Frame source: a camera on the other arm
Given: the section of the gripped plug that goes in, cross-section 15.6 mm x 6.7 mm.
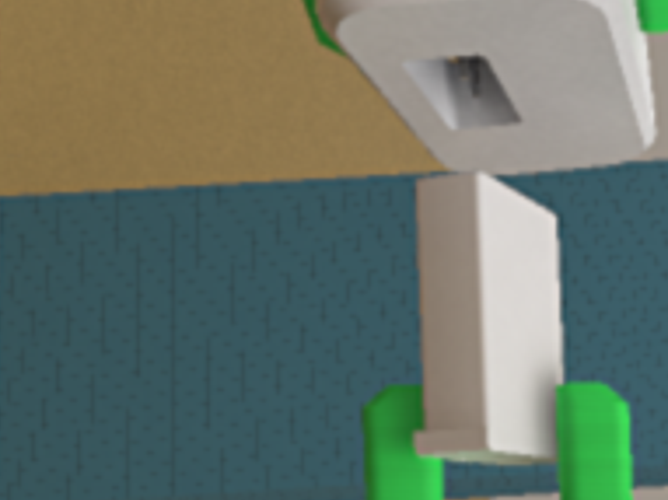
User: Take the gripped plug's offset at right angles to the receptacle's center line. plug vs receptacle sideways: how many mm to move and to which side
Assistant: 1 mm, left
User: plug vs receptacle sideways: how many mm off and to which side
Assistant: 1 mm, right
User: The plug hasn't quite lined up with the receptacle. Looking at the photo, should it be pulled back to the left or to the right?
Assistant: It should be pulled back to the left.
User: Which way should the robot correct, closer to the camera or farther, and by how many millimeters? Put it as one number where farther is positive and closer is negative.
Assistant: -5 mm
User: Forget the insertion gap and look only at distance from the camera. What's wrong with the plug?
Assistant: Too far from the camera.
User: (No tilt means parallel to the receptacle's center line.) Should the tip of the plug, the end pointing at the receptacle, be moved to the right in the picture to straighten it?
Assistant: No
